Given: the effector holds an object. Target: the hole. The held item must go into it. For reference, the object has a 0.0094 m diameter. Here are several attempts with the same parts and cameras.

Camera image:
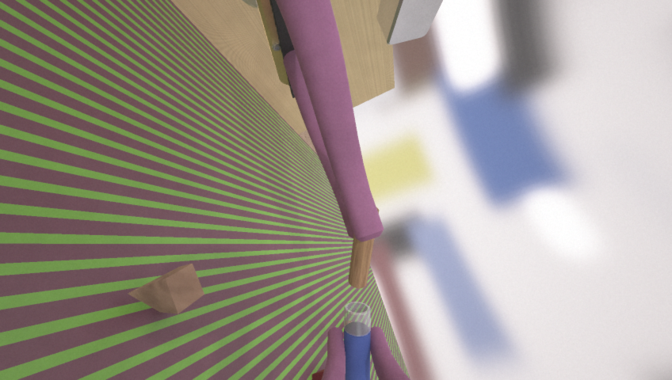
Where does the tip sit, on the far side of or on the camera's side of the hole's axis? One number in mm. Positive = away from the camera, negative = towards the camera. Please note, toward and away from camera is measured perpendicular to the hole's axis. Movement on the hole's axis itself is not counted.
0

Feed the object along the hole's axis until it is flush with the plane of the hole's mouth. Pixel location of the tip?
[357, 307]

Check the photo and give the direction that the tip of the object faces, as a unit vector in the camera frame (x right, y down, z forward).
[-0.08, 0.93, 0.35]

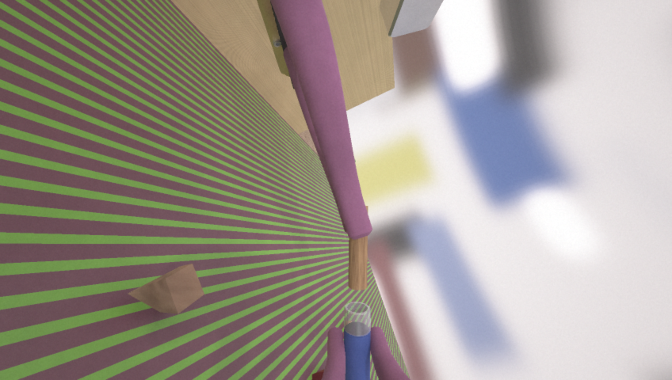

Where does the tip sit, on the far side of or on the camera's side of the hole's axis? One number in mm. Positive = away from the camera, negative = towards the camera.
0

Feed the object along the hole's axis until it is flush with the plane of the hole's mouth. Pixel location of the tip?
[357, 307]

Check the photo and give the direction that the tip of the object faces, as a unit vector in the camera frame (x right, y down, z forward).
[-0.02, 1.00, -0.05]

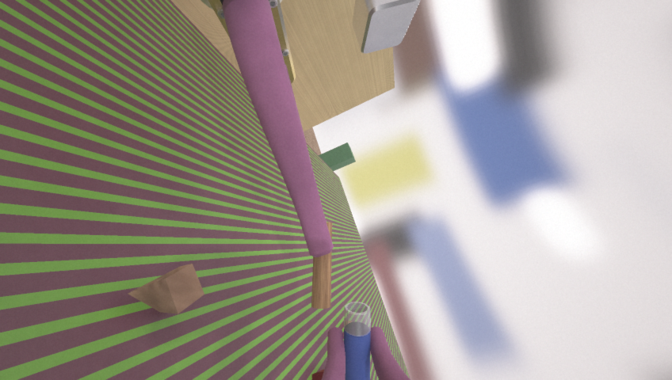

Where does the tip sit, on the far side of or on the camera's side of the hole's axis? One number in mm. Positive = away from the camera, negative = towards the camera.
-3

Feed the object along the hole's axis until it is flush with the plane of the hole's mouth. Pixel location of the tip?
[321, 309]

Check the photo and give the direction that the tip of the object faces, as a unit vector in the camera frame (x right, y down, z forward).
[-0.01, 0.97, -0.24]

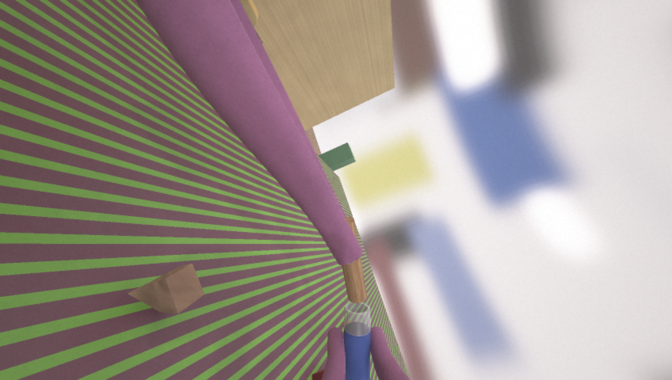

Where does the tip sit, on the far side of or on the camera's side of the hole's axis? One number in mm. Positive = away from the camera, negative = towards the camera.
-1

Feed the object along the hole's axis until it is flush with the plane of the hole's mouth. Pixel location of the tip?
[357, 308]

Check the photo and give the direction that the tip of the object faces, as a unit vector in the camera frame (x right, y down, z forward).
[0.17, 0.95, 0.25]
